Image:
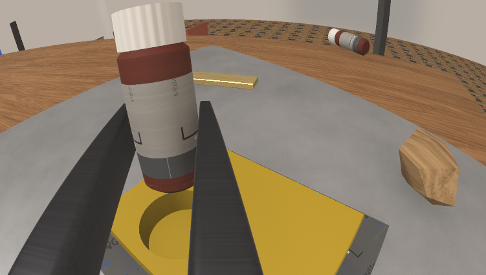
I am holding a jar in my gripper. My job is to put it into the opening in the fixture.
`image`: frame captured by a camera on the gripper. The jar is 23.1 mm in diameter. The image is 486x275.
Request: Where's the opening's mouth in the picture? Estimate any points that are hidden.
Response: (179, 221)
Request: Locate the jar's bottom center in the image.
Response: (175, 177)
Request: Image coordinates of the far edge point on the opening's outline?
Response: (170, 192)
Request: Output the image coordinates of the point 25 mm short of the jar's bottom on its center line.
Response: (163, 115)
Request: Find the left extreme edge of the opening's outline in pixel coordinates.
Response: (139, 233)
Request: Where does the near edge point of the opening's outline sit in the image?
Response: (190, 257)
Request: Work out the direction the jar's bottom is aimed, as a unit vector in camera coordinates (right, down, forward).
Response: [0.11, 0.90, 0.43]
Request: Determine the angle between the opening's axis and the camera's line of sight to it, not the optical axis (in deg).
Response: 36
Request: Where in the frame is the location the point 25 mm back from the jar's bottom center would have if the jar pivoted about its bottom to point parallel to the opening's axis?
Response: (160, 122)
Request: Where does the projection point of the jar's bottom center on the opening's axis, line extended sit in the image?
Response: (172, 199)
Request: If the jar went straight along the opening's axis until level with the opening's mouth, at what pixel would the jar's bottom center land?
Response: (181, 200)
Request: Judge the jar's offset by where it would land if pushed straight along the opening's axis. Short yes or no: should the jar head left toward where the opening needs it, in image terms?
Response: Yes
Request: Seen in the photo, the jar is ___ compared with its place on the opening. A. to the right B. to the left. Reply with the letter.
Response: A
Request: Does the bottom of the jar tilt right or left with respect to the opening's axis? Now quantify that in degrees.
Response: 4 degrees left
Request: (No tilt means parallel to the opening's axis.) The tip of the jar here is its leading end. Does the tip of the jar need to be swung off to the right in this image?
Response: Yes.
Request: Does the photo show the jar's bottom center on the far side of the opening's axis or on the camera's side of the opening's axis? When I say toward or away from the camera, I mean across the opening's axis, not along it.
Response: far side
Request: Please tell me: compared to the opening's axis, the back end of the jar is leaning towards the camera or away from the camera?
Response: away
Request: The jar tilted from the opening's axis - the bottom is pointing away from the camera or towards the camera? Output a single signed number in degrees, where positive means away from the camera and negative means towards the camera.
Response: -12
